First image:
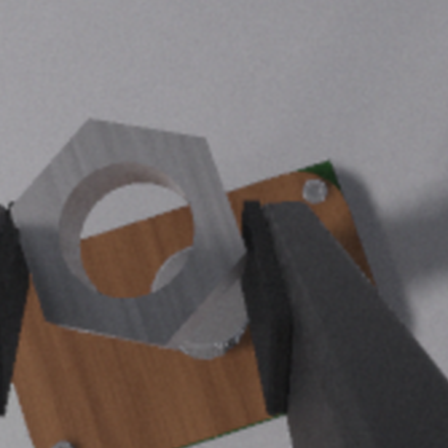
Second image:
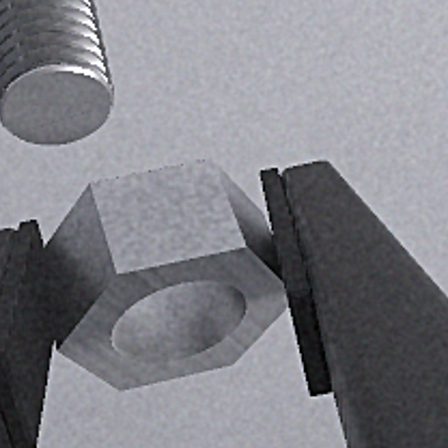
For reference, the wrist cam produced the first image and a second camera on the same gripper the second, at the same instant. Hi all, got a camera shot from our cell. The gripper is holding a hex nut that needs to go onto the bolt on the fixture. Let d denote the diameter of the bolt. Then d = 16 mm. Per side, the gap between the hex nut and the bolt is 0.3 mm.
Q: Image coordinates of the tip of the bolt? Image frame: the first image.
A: (203, 295)

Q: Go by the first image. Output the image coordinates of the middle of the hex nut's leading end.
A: (141, 244)

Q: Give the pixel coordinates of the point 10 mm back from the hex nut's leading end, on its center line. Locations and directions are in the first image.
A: (130, 233)

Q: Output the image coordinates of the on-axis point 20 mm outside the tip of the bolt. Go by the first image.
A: (202, 282)

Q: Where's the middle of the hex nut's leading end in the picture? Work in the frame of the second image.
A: (150, 234)

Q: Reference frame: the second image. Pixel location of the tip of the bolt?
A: (57, 109)

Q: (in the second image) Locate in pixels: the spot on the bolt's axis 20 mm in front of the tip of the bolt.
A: (79, 229)

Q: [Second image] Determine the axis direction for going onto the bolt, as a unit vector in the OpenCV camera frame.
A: [-0.19, -0.77, 0.61]

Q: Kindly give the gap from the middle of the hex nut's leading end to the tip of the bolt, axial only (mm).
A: 19.8 mm

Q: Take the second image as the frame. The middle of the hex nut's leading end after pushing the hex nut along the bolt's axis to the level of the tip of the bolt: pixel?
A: (123, 117)

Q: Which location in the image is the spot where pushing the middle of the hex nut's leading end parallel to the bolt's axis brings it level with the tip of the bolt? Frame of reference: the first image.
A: (149, 262)

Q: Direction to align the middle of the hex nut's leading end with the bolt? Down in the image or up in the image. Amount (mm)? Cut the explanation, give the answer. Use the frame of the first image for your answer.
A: down, 5.0 mm

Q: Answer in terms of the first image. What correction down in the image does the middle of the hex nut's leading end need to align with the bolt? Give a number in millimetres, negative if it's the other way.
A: 5.0

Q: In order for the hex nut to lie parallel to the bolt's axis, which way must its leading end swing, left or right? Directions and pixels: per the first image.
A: left

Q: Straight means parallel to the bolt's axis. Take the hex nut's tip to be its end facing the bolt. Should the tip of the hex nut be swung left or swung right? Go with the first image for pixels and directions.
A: It should be swung left.

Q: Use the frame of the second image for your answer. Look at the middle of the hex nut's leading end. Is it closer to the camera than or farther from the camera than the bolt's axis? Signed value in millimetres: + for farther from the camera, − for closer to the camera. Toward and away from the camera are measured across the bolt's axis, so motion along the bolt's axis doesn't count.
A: 4.3

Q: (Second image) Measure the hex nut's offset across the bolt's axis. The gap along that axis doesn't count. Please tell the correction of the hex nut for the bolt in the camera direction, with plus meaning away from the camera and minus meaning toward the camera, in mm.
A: -4.3 mm
